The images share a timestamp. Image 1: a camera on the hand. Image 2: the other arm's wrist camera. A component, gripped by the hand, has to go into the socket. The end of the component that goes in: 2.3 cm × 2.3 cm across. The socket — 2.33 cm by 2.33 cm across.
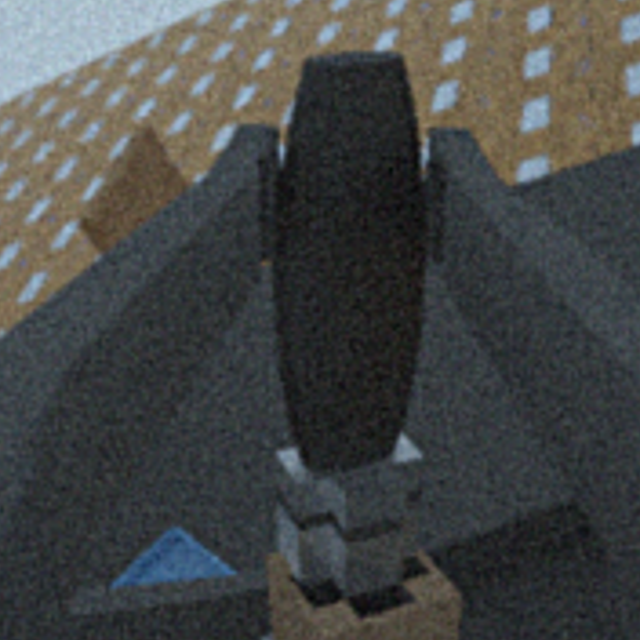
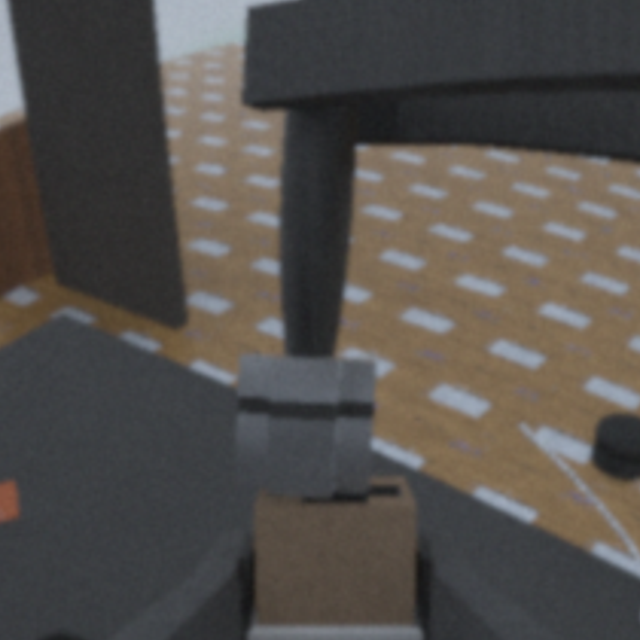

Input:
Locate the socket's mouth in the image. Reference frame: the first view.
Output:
(360, 574)

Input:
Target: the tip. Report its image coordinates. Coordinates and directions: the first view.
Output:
(348, 555)

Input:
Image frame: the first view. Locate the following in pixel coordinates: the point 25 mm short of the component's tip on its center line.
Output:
(349, 444)

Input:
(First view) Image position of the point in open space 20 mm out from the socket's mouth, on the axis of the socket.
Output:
(357, 484)

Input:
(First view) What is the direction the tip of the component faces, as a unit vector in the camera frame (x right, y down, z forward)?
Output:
[-0.02, 0.95, 0.31]

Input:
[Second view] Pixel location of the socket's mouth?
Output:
(335, 489)

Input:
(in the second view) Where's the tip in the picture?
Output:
(304, 485)

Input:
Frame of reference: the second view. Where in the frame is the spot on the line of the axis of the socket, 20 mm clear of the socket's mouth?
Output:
(335, 376)

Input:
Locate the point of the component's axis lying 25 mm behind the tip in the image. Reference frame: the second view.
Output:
(310, 343)

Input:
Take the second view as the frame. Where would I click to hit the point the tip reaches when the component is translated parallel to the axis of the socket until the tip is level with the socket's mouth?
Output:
(304, 489)

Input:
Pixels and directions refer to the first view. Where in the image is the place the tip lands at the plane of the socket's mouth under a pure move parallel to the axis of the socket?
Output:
(348, 558)

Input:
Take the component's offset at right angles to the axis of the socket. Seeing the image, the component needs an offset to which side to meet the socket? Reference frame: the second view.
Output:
The right

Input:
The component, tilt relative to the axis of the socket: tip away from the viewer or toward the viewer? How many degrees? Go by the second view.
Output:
1° toward

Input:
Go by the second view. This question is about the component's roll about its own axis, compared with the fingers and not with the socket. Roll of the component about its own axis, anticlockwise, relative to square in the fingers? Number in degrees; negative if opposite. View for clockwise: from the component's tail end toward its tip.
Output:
23

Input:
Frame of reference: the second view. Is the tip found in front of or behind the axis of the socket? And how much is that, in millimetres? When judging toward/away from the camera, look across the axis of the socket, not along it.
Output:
0.3 mm behind

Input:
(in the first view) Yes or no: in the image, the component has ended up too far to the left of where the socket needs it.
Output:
Yes

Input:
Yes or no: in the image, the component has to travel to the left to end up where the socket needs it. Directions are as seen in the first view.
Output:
No
